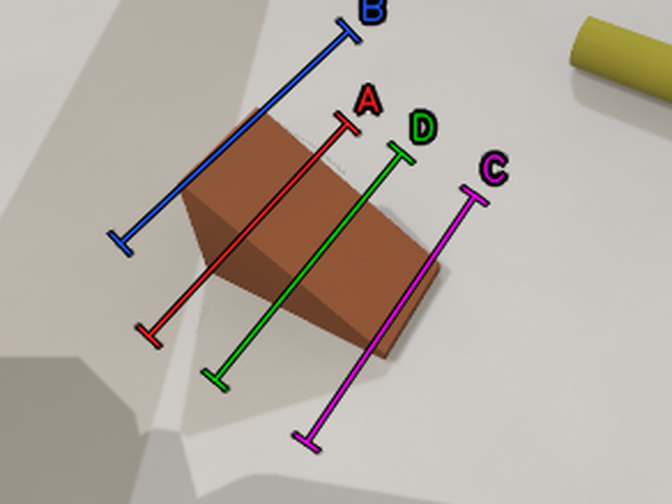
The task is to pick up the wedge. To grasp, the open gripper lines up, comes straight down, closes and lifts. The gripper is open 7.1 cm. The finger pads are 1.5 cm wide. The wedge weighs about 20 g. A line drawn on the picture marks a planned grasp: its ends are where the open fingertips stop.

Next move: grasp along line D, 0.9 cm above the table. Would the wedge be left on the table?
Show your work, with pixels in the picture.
Open fingertips: (215, 380) and (401, 153)
Way in: clear.
The fingers overlap it by 1.4 cm from their tips.
Width at the pads: 2.5 cm
Once gripped, the pads press on it head-on.
Weight: about 20 g
Center of mass: (296, 231), 0.6 cm horizontally from the middle of where it's gripped
The pads can hold that.
Answer: No.
